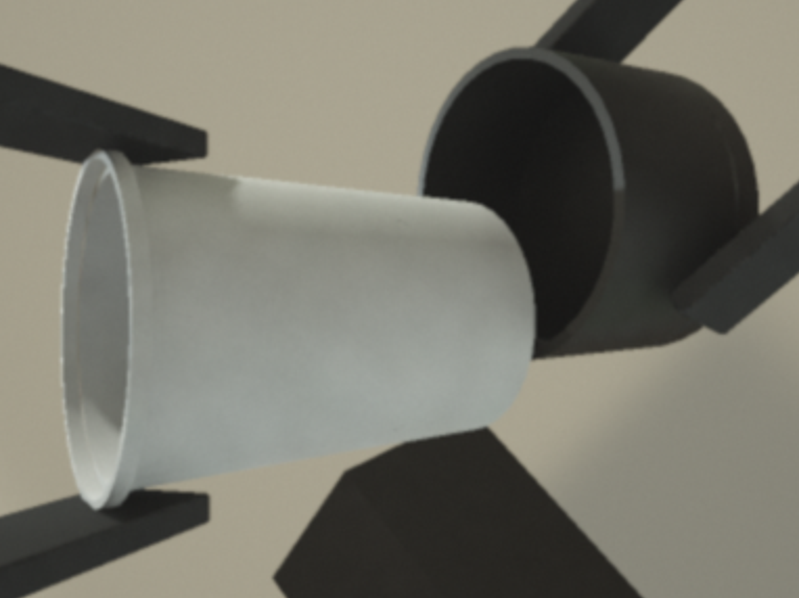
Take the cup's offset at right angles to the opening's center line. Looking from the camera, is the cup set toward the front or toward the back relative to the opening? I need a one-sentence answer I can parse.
It is set toward the back.
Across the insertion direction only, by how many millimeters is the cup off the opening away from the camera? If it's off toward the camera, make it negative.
+10 mm
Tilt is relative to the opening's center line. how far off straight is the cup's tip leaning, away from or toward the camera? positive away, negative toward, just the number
-2°
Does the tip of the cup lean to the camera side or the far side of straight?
It leans to the camera side, by 2°.
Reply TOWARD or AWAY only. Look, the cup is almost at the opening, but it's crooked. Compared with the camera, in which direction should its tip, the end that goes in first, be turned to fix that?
AWAY
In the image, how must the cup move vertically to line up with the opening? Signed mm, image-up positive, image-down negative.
+17 mm
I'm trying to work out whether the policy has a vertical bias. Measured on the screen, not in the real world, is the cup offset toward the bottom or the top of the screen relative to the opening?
Bottom
